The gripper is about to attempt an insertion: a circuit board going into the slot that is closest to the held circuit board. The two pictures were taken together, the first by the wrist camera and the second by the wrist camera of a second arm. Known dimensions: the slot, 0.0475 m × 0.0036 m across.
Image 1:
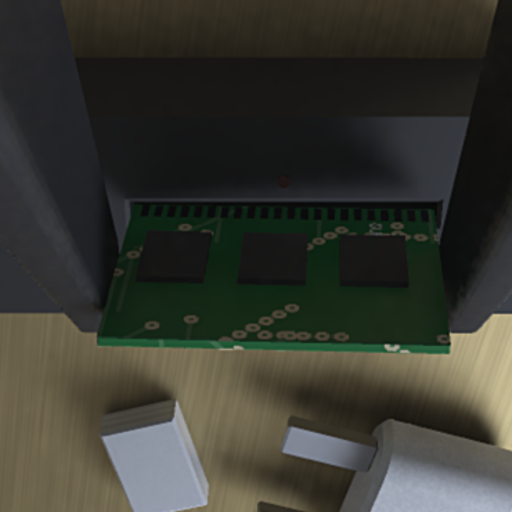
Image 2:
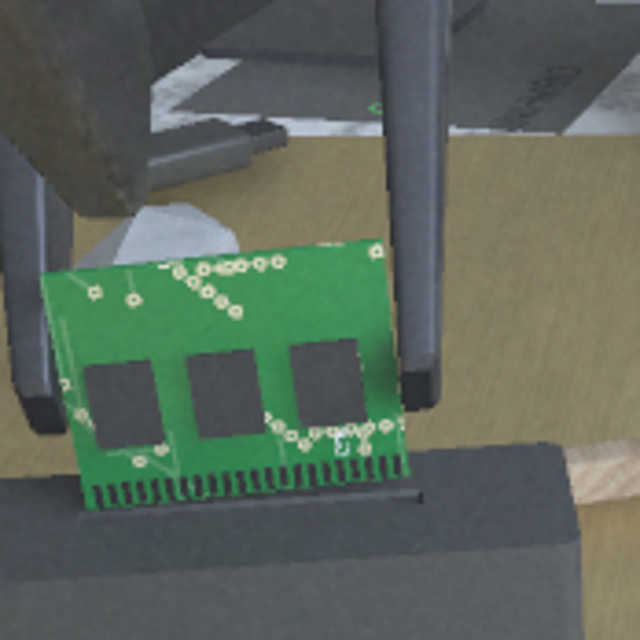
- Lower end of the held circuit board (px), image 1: [283, 211]
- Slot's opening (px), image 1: [283, 213]
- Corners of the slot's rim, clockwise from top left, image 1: [128, 202], [438, 203], [436, 224], [130, 224]
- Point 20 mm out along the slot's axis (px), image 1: [284, 272]
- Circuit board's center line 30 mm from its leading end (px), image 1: [274, 319]
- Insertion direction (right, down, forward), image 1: [0.00, -0.59, 0.81]
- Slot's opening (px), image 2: [250, 508]
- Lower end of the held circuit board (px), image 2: [248, 491]
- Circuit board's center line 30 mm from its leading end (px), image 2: [217, 300]
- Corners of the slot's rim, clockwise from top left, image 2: [82, 514], [418, 491], [419, 502], [79, 525]
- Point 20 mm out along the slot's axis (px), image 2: [236, 378]
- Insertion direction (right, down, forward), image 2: [0.05, 0.89, 0.45]
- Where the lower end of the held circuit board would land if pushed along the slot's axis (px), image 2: [250, 504]
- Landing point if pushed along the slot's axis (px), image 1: [283, 205]
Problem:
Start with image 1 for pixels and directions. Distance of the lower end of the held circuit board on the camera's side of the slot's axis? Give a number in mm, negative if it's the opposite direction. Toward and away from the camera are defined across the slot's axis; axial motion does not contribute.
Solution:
1.3
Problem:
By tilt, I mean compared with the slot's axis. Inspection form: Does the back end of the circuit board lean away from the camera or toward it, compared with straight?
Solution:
The back end leans 4° away from the camera.
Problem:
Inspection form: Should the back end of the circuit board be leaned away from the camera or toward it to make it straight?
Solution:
The back end should be leaned 4° toward the camera.
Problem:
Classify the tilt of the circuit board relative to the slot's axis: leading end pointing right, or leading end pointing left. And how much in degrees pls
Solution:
Right, 2°
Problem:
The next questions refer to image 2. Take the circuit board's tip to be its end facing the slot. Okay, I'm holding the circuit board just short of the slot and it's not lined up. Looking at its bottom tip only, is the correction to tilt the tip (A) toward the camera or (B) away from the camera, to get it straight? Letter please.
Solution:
A
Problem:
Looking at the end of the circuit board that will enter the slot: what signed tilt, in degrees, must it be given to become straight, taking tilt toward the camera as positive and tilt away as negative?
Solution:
4°
